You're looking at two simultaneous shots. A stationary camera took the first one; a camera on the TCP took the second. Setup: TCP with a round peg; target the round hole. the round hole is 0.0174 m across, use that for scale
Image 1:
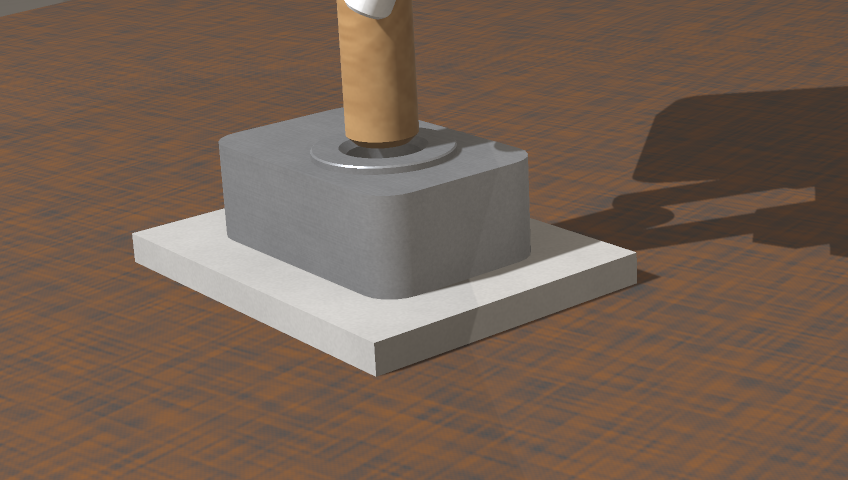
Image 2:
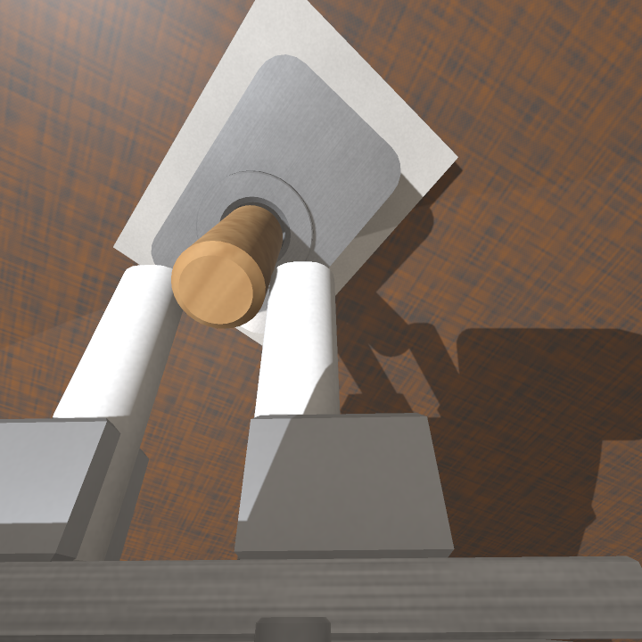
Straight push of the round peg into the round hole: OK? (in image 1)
Yes. It's lined up and straight, so slide it straight in.
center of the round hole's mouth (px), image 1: [383, 145]
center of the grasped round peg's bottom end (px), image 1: [382, 140]
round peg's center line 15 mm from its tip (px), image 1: [379, 77]
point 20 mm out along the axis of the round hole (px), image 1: [378, 60]
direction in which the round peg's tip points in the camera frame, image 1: [0.05, 0.94, 0.32]
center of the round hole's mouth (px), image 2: [254, 234]
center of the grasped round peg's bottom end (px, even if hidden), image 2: [253, 234]
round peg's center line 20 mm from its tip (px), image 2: [241, 253]
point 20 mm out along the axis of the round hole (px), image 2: [242, 252]
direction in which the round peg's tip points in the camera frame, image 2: [-0.02, -0.44, 0.90]
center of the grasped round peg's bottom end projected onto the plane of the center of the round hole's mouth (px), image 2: [254, 233]
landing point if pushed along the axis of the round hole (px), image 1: [383, 145]
